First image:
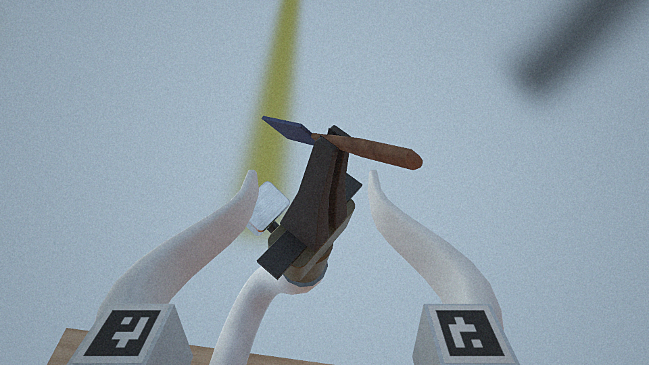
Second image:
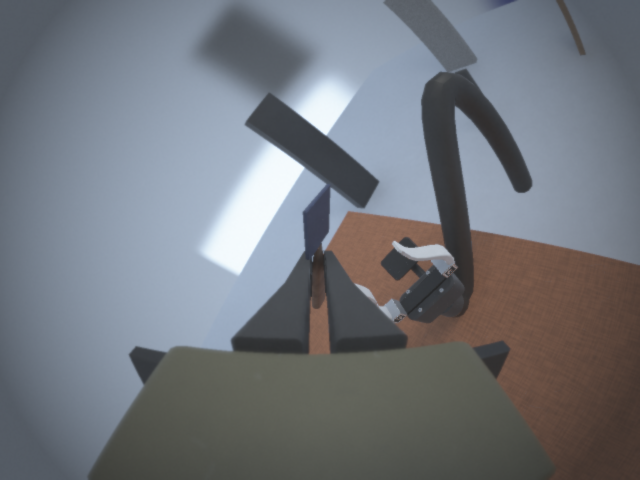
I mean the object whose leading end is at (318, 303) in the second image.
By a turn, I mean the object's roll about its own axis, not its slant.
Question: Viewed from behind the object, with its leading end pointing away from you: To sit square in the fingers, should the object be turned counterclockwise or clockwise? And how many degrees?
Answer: counterclockwise, 27.1 degrees
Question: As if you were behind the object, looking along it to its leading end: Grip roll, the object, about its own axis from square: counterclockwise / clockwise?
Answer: clockwise
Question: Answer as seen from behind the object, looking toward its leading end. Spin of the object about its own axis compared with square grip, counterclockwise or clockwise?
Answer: clockwise
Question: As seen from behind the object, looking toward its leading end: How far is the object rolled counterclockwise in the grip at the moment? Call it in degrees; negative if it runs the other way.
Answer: -27.1
